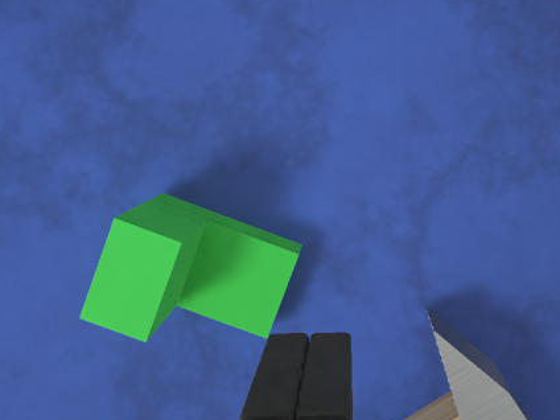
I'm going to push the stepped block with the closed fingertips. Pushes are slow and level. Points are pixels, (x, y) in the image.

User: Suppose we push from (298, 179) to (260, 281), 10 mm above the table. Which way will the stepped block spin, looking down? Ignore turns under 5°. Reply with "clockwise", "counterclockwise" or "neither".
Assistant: clockwise
